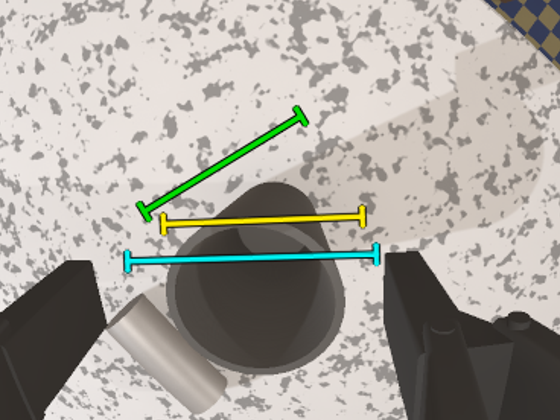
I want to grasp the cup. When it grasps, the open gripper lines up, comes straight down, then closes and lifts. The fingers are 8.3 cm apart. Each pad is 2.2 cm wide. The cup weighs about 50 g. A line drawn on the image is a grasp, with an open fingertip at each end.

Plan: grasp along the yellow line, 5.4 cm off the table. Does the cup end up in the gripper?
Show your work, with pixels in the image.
Open fingertips: (163, 224) and (362, 216)
Way in: clear.
The fingers overlap it by 3.3 cm from their tips.
Width at the pads: 6.1 cm
Once gripped, the pads press on it about 5° from head-on.
Weight: about 50 g
Center of mass: (266, 254), 2.2 cm horizontally from the middle of where it's gripped
The pads can hold that.
Answer: Yes
